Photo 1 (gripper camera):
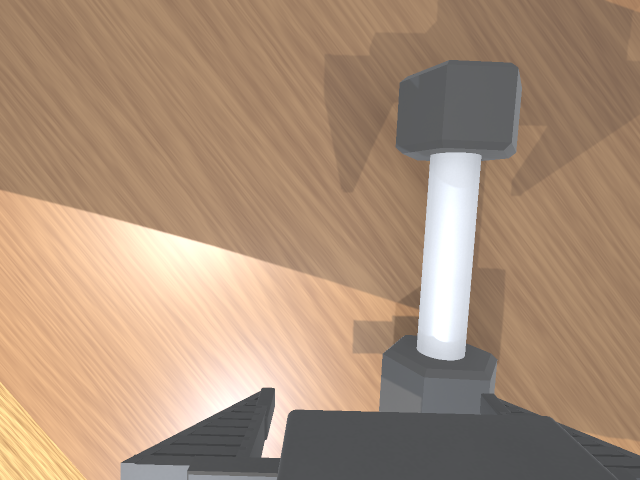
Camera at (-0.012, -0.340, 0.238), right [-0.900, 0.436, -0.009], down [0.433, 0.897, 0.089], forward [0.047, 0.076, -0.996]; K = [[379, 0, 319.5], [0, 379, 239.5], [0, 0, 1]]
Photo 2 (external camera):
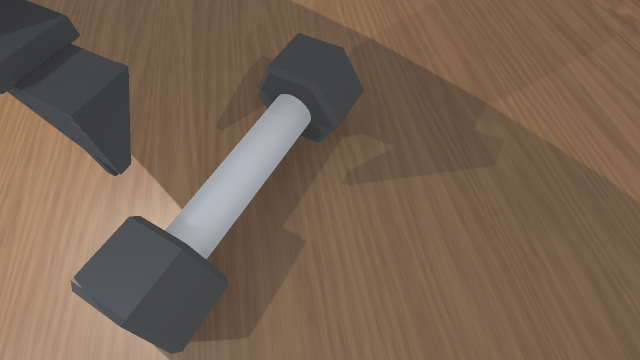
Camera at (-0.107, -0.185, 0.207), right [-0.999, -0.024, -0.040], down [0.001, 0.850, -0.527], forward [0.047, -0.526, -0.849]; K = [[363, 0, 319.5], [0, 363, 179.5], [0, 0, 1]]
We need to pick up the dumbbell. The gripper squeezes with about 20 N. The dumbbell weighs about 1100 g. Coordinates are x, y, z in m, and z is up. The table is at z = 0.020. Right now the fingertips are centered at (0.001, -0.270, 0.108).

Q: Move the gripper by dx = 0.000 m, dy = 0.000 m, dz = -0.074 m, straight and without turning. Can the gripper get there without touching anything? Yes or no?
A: No
